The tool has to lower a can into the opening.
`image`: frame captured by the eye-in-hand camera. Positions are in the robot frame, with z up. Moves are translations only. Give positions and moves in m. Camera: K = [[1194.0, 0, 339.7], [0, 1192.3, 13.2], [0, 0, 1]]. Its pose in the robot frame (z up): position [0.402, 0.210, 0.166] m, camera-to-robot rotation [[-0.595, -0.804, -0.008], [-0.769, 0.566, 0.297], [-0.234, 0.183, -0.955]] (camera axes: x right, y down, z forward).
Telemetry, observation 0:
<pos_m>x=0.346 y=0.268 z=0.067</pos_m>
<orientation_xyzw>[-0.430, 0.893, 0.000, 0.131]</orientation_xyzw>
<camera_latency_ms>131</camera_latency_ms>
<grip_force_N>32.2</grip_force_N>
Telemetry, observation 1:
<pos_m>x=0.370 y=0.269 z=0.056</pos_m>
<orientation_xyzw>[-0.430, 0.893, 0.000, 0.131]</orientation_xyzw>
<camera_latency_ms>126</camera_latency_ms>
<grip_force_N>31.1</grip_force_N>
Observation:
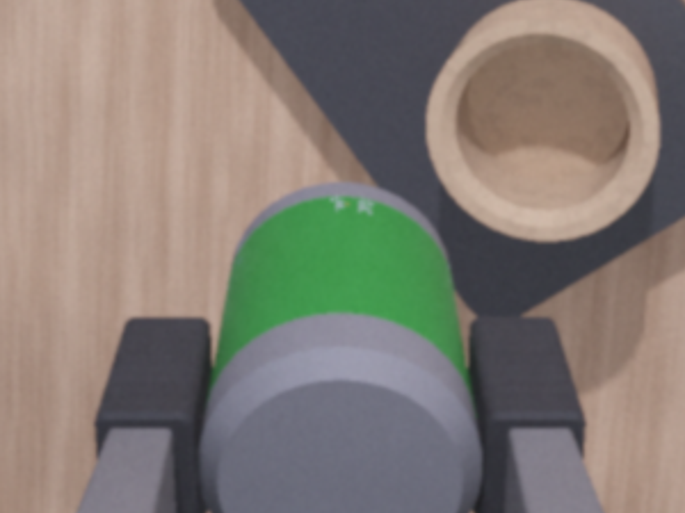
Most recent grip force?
31.1 N
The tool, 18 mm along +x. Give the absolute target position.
x=0.388 y=0.269 z=0.056
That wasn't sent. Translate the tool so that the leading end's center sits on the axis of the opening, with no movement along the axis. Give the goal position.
x=0.361 y=0.250 z=0.056
